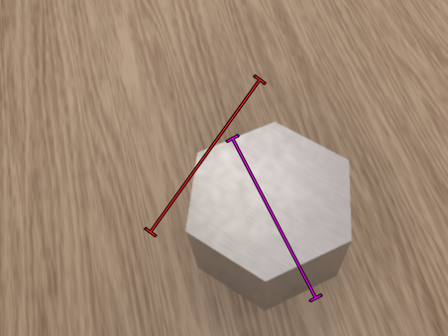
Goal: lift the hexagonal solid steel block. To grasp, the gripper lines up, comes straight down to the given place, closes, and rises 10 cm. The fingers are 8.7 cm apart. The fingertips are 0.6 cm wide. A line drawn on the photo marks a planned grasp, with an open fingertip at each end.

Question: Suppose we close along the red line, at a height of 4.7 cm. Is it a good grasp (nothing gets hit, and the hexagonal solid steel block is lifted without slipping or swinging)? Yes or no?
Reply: No
